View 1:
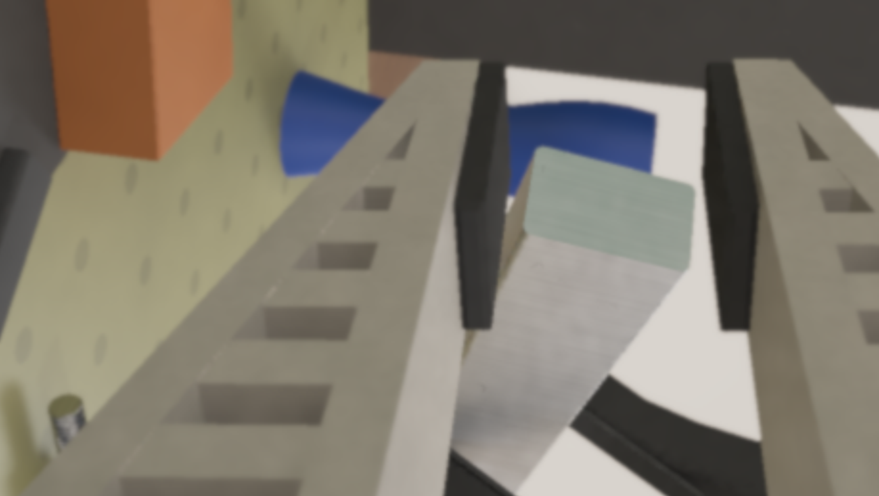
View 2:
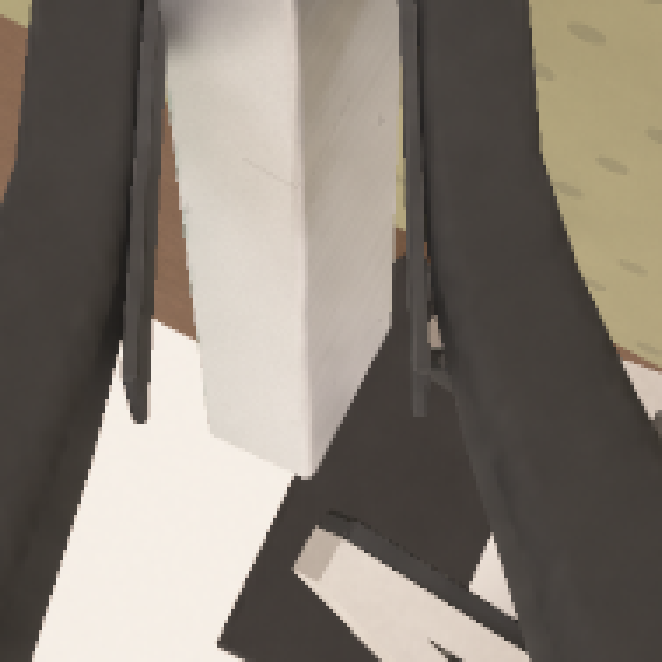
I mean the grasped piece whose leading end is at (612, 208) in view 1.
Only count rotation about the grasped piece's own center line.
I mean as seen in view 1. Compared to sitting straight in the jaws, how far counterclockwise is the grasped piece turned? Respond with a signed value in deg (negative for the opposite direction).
+27

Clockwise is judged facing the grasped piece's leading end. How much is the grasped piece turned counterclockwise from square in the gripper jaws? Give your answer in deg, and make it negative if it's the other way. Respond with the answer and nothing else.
+27

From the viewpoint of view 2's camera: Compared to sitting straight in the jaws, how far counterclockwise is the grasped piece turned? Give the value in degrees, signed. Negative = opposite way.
-27
